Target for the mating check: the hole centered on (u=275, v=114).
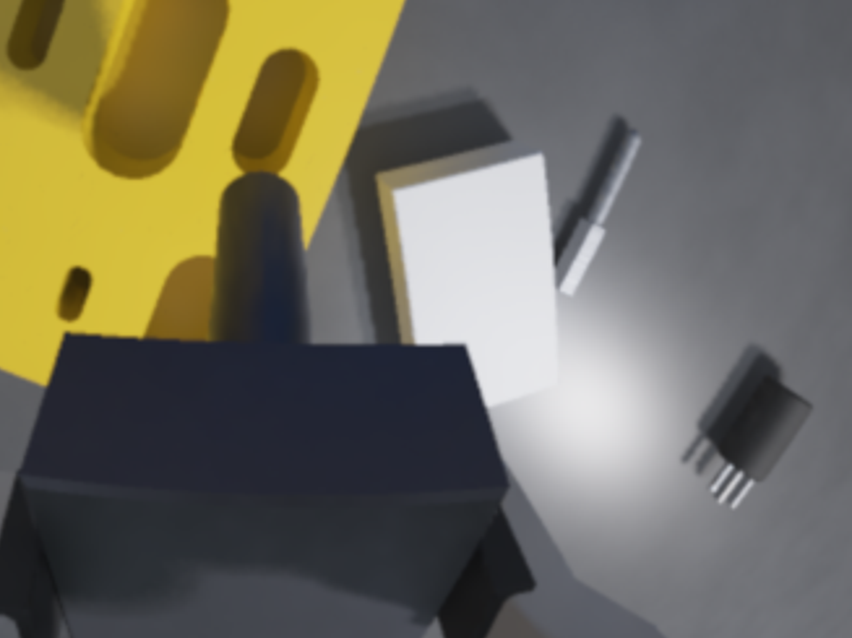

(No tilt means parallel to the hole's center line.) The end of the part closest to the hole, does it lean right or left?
It leans right.
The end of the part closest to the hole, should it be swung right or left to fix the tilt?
It should be swung left.
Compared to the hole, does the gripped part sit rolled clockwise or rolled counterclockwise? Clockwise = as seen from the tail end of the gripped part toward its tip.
Counterclockwise
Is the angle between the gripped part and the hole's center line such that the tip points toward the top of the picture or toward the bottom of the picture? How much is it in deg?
Up, 18 degrees
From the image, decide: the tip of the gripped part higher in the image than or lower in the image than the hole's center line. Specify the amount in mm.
Lower, 23 mm
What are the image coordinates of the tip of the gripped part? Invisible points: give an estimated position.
(257, 244)
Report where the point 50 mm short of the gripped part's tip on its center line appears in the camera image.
(256, 415)
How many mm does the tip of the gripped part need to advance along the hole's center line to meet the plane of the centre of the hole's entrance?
Can't tell exactly when looking along the axis: about 40 to 62 mm. A side view would help.
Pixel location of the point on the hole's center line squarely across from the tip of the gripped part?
(296, 144)
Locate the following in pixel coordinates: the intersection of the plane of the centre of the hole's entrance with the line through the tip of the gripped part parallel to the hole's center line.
(246, 190)
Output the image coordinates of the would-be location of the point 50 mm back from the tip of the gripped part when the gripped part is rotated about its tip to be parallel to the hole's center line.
(276, 340)
